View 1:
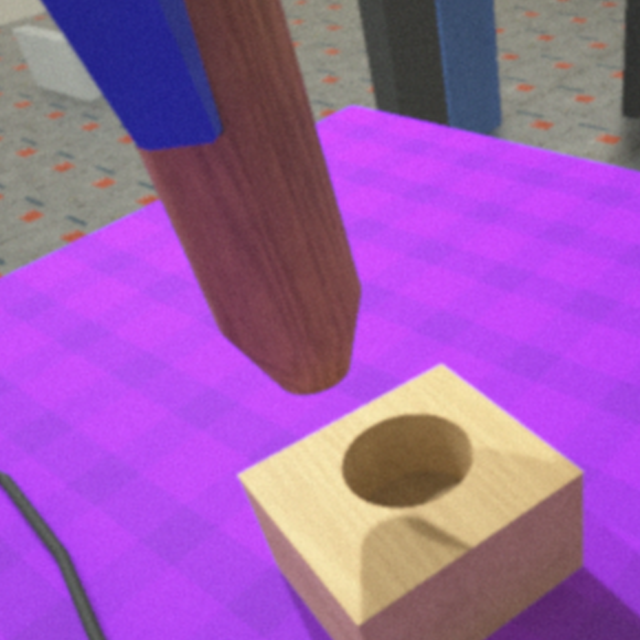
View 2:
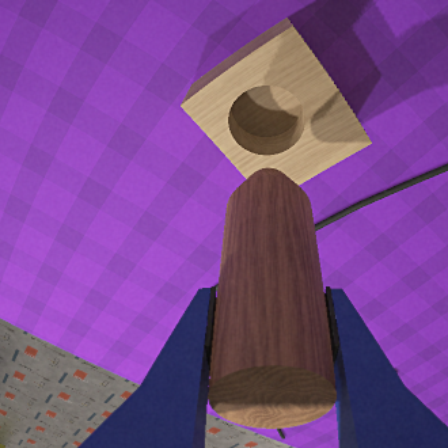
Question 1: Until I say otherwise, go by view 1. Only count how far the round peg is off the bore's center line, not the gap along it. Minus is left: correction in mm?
14.1 mm
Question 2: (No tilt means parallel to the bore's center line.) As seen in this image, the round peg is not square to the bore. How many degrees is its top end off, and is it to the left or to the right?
2.9 degrees, to the left
